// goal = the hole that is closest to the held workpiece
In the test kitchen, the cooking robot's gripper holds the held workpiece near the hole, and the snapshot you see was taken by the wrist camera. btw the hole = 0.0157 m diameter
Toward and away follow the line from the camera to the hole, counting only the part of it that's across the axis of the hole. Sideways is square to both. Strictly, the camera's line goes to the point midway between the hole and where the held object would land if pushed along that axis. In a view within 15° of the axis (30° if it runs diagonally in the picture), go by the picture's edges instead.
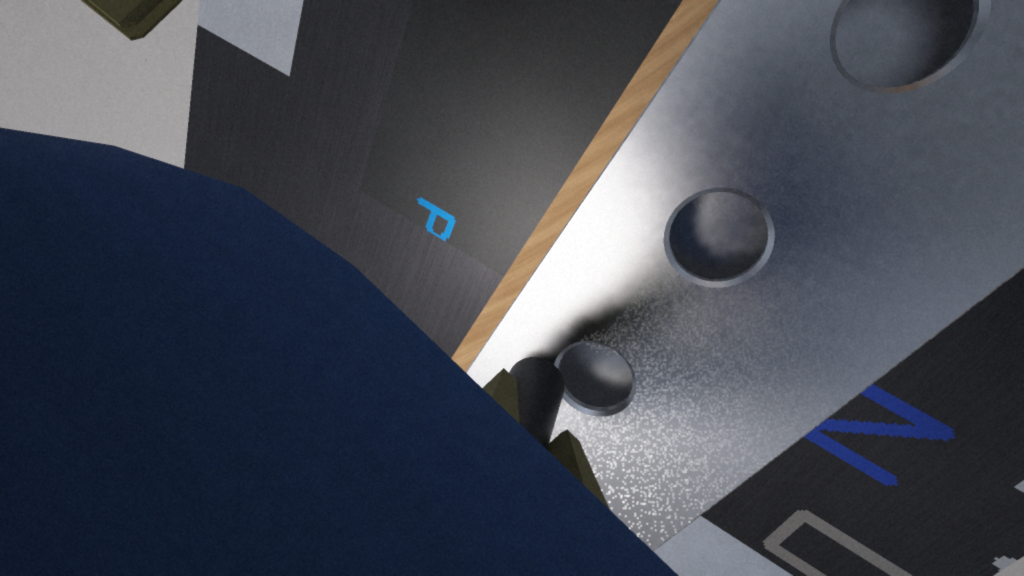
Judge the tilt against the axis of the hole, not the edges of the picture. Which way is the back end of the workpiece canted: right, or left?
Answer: It's canted right.
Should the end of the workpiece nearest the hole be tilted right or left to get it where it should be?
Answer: right
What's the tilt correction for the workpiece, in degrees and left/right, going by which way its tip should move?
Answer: 6° right
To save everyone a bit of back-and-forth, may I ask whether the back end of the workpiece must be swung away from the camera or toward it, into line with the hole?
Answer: Away
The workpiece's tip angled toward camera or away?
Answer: away
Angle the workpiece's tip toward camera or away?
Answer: toward
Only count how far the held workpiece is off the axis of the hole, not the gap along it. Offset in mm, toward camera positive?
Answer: -7.2 mm
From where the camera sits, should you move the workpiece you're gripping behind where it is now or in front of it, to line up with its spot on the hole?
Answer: In front
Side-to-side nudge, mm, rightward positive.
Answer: 10.0 mm
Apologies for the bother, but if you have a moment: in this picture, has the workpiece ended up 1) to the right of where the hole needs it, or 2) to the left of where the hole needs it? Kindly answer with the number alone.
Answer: 2
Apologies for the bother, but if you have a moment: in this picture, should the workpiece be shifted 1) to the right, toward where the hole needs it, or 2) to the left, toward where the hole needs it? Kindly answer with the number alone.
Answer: 1
